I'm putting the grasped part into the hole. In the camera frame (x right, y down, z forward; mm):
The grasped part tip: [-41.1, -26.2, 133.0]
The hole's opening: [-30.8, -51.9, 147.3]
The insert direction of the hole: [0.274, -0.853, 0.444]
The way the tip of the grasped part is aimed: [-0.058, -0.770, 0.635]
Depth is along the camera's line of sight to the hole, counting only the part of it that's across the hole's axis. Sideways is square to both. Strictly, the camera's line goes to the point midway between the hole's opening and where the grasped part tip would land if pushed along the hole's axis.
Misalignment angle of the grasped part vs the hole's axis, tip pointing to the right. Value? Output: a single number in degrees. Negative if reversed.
-10

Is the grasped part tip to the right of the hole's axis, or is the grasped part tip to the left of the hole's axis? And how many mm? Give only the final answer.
left, 2.1 mm

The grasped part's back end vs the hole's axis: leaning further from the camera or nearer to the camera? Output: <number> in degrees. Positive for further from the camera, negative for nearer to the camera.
-20
